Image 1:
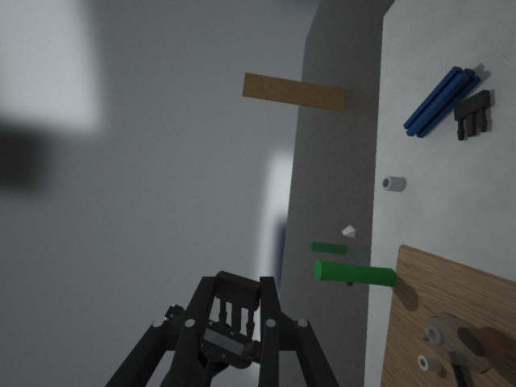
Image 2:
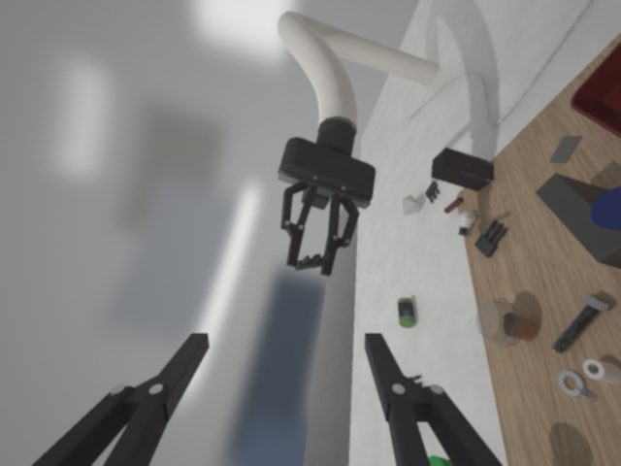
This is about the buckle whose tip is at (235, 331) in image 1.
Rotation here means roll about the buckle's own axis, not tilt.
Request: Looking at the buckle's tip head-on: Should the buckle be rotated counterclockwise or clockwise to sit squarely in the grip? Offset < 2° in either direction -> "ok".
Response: Clockwise
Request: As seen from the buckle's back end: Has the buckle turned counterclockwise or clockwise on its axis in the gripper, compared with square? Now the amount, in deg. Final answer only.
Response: 23° clockwise
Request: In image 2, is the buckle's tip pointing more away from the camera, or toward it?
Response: Toward
